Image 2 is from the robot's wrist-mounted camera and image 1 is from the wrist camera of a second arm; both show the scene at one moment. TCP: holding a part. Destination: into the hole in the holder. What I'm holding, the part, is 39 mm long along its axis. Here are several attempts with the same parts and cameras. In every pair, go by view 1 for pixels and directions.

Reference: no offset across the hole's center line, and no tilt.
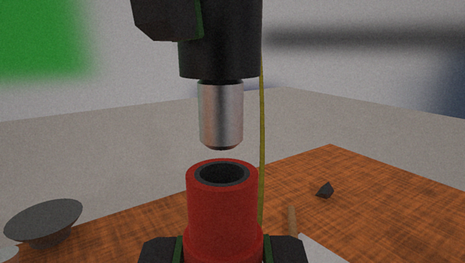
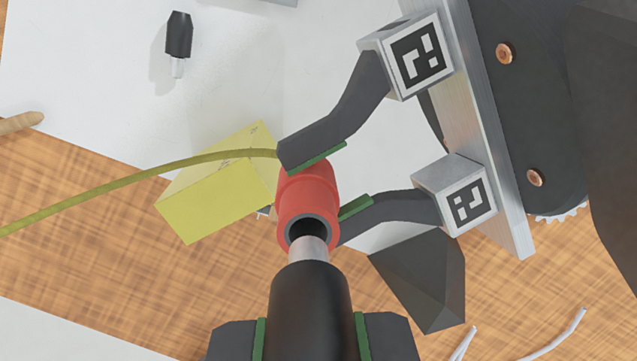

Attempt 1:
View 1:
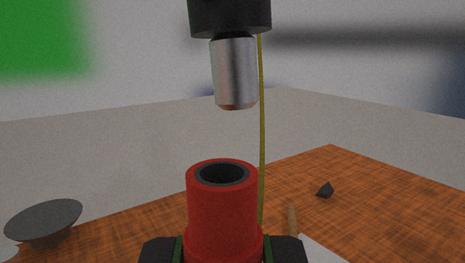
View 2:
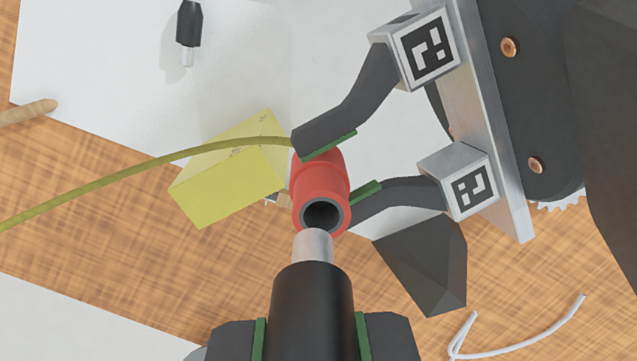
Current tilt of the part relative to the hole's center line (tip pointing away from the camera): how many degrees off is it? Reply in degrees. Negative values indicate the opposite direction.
-4
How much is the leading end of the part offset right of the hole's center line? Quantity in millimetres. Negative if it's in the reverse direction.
3
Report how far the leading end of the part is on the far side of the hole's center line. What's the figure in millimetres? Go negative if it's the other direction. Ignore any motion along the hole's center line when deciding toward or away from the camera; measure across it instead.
1
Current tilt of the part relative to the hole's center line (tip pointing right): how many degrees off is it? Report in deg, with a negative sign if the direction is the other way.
5
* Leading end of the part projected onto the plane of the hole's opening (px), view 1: [237, 170]
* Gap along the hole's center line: 14 mm

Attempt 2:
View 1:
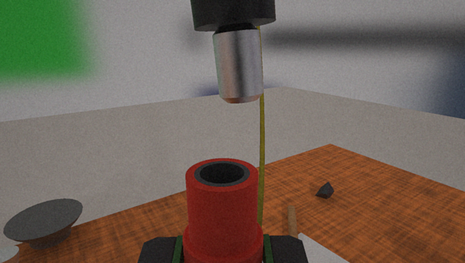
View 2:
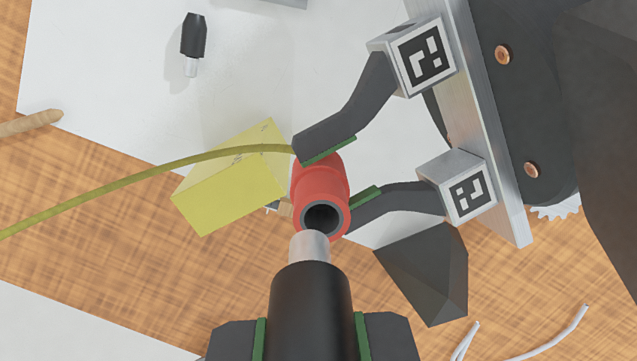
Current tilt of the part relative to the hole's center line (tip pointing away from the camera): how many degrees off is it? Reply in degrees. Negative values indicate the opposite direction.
-2
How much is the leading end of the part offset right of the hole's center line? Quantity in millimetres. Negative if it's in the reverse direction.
4
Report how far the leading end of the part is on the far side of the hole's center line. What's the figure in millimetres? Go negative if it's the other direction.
2
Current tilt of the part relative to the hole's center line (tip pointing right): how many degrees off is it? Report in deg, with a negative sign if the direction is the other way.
6
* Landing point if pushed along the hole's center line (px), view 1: [241, 169]
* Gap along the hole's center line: 15 mm

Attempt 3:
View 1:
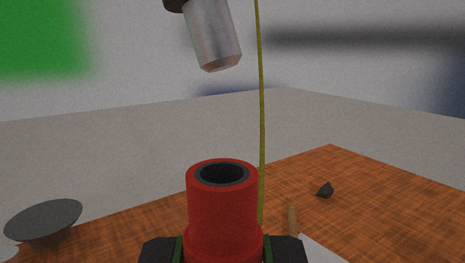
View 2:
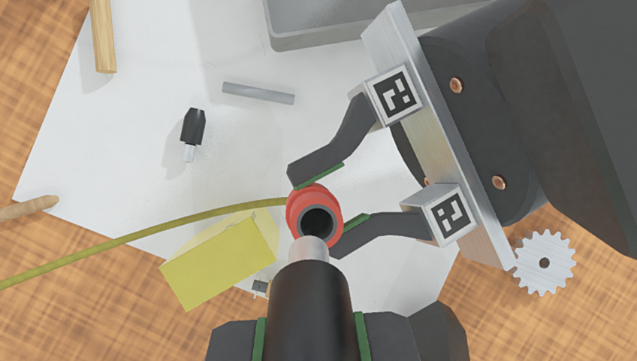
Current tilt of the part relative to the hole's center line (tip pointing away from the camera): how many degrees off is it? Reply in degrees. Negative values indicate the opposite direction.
-11
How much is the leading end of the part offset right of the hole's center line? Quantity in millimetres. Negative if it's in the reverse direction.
1
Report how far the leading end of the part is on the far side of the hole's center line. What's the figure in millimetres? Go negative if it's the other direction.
4
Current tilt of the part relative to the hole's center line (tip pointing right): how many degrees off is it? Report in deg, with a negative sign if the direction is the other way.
16
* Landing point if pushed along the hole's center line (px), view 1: [224, 165]
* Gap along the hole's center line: 21 mm

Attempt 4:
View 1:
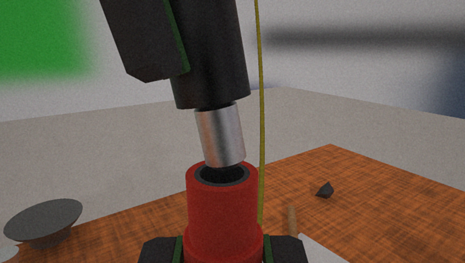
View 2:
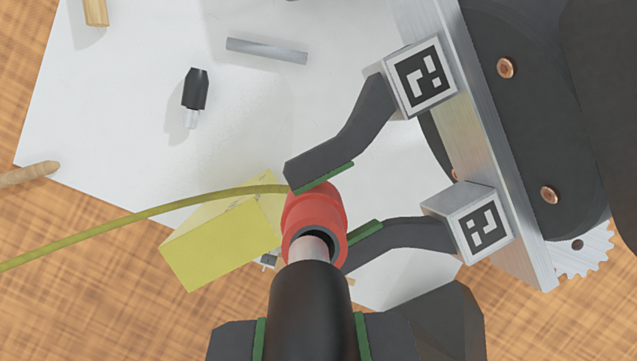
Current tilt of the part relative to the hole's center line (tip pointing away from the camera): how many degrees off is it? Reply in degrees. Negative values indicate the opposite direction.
-4
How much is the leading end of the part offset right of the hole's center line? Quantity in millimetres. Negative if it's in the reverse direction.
1
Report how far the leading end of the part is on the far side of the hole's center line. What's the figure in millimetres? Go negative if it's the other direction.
1
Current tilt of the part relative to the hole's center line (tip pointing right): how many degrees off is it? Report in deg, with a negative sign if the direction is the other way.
10
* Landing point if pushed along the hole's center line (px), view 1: [227, 170]
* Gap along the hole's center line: 1 mm
